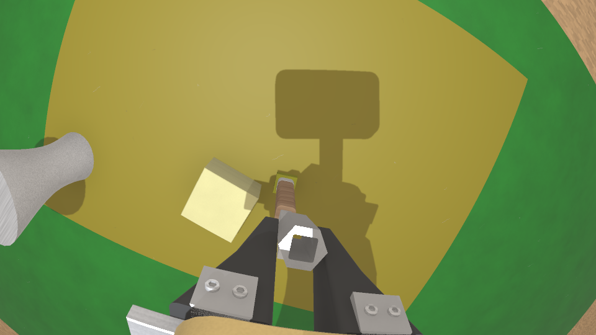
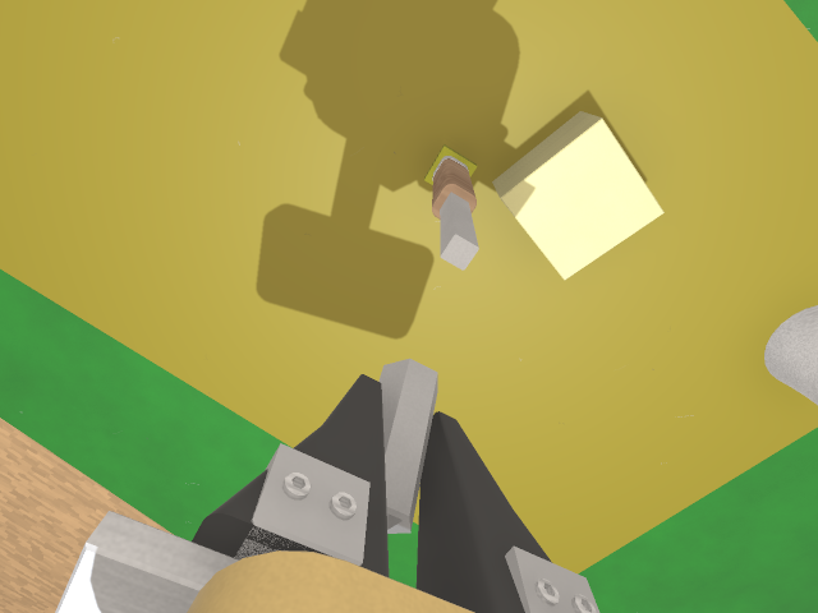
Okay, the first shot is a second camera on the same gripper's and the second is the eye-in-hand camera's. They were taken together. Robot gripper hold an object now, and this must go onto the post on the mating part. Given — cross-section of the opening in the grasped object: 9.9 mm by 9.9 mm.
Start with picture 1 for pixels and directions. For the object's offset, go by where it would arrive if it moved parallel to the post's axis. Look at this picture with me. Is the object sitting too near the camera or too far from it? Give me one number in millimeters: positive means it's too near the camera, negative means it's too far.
+33.9 mm
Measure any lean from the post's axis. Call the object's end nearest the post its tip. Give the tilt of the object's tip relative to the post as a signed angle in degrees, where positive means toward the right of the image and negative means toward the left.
-3°
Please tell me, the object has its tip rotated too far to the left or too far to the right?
Too far to the left.
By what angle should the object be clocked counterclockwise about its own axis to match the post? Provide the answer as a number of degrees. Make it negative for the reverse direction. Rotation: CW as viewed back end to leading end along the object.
0
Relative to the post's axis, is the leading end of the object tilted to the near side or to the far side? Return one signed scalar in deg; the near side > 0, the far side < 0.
-18
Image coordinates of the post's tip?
[285, 253]
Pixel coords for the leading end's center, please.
[293, 228]
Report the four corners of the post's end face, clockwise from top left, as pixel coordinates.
[279, 246], [294, 249], [290, 260], [276, 258]
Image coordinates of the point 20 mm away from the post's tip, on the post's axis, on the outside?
[285, 272]
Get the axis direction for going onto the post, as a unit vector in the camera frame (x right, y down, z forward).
[-0.04, -0.29, 0.96]
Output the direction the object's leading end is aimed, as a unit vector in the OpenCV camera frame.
[-0.10, 0.03, 0.99]
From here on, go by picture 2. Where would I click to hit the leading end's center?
[411, 377]
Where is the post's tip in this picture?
[459, 252]
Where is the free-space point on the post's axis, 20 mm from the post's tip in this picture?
[462, 276]
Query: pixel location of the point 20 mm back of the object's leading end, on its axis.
[397, 434]
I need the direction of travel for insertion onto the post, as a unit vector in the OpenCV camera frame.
[0.06, -0.44, 0.89]
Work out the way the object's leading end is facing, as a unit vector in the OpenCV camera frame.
[0.20, -0.67, 0.71]
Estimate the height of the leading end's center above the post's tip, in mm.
27.4 mm
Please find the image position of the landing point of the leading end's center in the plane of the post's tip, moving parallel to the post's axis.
[415, 333]
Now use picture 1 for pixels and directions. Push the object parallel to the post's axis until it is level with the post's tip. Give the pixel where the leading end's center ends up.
[292, 207]
